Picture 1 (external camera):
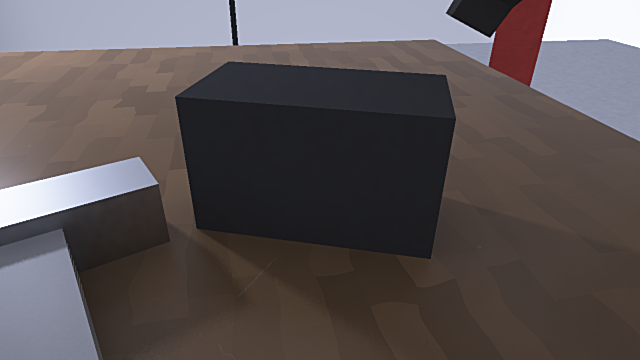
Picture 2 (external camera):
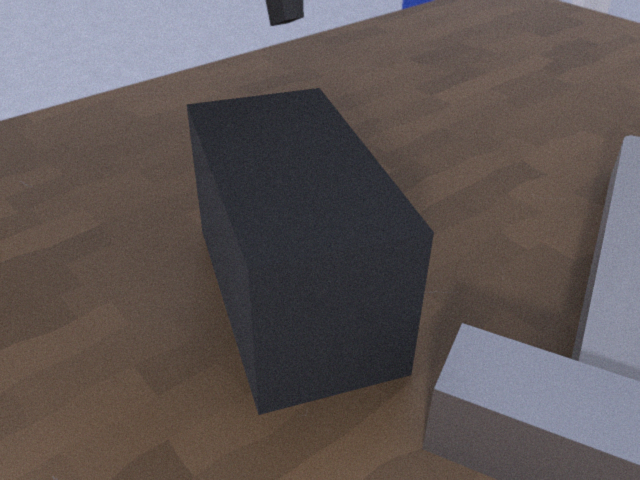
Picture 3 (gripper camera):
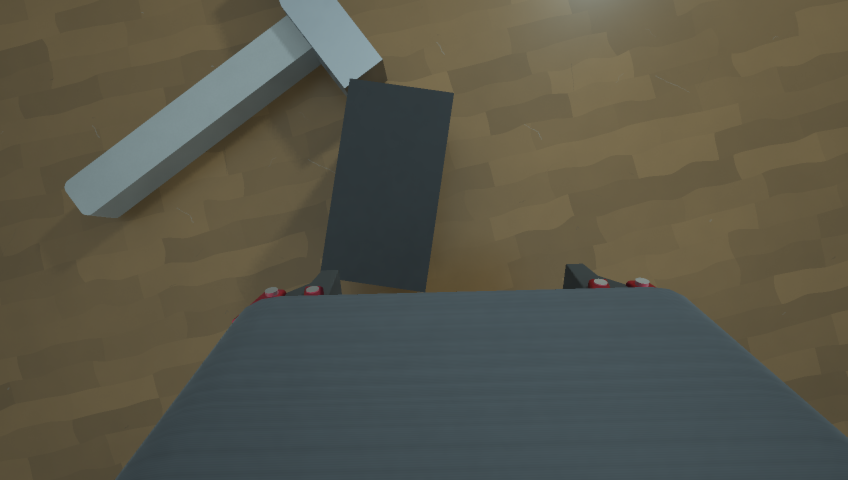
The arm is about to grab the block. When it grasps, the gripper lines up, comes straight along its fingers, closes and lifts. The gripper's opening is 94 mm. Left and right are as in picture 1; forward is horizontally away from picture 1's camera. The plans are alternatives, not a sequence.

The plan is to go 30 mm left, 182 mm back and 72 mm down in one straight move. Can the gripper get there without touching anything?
No

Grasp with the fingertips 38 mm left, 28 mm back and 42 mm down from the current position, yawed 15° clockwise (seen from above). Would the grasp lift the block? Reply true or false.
true

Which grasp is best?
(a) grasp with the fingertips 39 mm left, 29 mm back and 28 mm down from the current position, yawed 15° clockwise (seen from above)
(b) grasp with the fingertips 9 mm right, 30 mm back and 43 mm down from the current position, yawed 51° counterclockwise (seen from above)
(a)

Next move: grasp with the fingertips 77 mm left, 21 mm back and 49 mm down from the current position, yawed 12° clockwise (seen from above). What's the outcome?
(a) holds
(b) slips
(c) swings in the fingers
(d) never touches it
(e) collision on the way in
a

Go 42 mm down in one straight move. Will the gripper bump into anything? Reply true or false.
true

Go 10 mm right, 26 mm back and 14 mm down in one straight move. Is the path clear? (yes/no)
yes

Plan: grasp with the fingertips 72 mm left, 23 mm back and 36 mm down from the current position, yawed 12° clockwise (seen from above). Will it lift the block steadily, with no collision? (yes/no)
yes

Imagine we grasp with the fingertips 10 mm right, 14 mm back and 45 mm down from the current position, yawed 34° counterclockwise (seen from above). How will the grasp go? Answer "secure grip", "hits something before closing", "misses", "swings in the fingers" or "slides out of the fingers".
slides out of the fingers

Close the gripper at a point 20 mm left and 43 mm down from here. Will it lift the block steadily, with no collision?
No

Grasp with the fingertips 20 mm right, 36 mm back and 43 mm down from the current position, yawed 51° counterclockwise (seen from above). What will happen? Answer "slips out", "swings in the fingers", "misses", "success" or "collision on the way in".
collision on the way in

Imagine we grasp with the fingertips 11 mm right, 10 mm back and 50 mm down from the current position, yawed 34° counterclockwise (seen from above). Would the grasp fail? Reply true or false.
true

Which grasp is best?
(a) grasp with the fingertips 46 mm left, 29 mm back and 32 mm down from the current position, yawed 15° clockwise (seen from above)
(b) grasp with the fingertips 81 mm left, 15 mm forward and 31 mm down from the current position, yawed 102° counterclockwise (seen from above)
(a)

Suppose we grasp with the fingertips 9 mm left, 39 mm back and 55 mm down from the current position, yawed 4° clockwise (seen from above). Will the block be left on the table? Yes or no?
No

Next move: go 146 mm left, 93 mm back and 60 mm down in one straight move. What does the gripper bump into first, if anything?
The block
